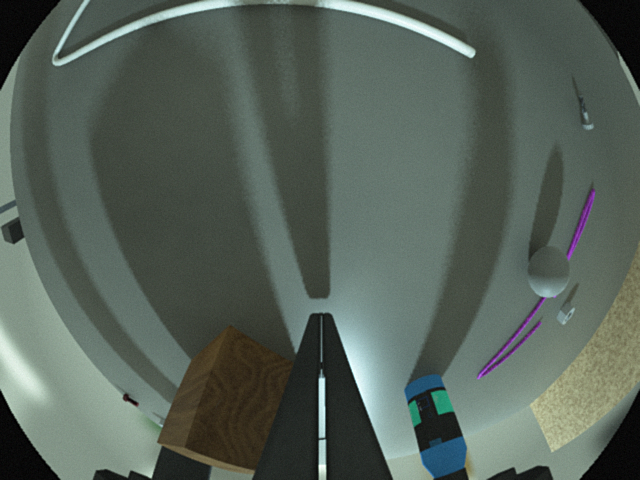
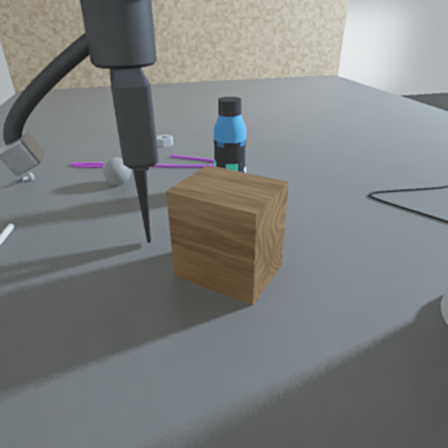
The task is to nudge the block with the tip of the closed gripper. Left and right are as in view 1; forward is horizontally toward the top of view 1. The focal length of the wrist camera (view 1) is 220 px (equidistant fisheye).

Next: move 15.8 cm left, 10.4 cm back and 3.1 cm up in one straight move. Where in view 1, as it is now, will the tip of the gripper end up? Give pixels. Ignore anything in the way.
(157, 395)

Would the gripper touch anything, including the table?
Yes.
